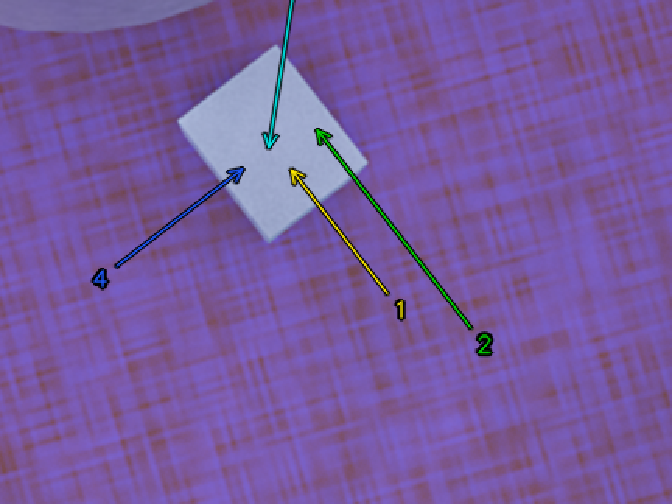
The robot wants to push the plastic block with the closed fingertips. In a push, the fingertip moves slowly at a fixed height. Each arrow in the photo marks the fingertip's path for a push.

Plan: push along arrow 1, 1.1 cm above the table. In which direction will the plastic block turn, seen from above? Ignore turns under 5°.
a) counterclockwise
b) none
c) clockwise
b
